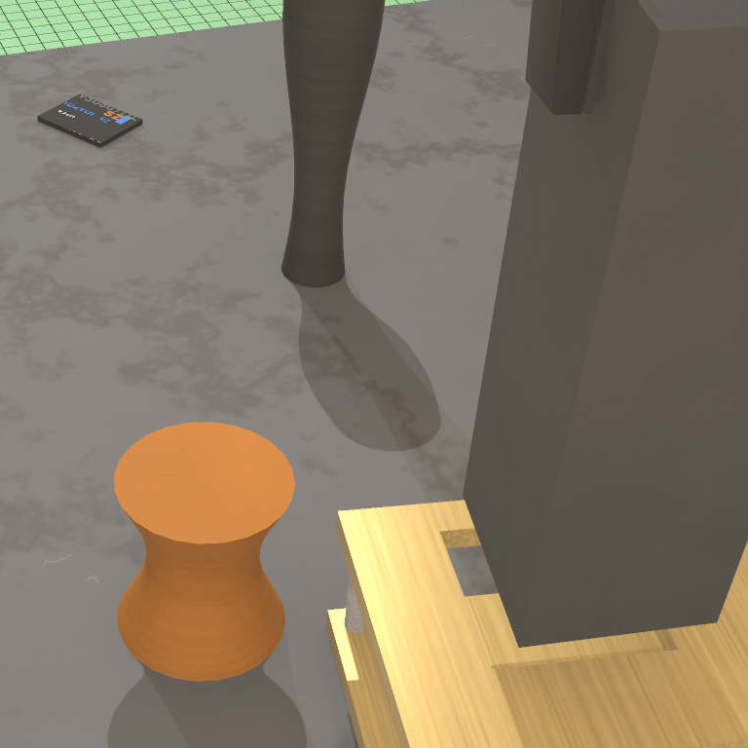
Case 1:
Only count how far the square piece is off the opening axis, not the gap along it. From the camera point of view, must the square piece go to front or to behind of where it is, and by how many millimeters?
To behind, 8.5 mm
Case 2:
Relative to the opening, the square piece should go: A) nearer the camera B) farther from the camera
B
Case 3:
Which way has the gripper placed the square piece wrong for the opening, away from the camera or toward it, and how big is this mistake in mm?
Toward the camera, 8.5 mm.
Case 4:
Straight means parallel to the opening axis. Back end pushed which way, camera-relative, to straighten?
Away from the camera.
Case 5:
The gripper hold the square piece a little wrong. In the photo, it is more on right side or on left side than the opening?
Right side
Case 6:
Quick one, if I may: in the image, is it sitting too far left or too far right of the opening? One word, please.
right
